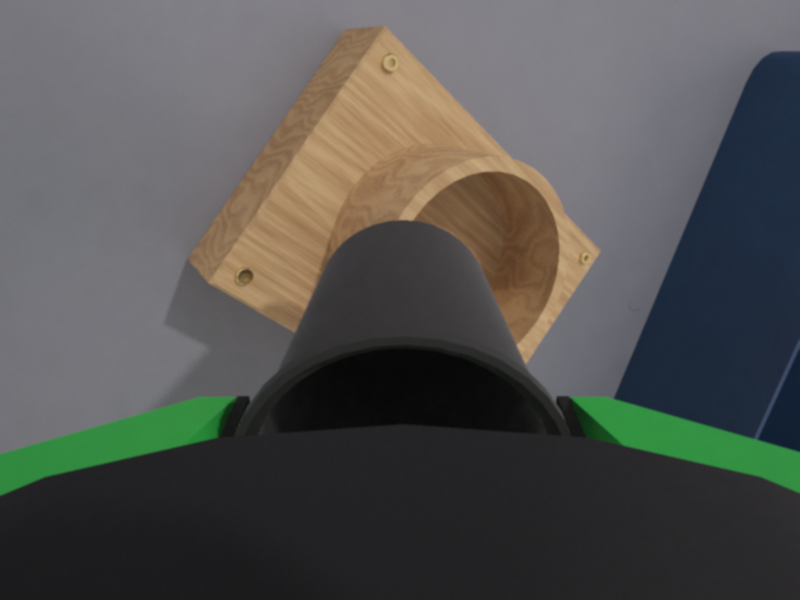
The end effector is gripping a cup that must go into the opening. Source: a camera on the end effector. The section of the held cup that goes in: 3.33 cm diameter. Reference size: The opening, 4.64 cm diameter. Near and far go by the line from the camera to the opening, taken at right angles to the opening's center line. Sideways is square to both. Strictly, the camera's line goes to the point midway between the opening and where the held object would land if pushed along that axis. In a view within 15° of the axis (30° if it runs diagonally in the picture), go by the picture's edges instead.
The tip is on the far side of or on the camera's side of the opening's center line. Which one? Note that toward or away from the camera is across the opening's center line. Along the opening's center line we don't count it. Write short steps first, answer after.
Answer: Tip at (402, 301), opening at (481, 274)
Gap along the axis ≈ 8.4 mm
Pushed straight in, it lands at (382, 288)
Its miss has a component of 80.0 px towards the camera
Scale that way ≈ 3.69 px/mm
Offset = 80.0 / 3.69 = 21.7 mm
Final answer: Camera's side

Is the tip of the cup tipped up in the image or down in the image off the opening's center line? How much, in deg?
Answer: Up, 19°

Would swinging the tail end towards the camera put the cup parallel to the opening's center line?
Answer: No
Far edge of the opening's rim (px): (543, 310)
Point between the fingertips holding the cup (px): (403, 431)
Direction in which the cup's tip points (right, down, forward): [0.00, -0.41, 0.91]
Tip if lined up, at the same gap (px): (504, 285)
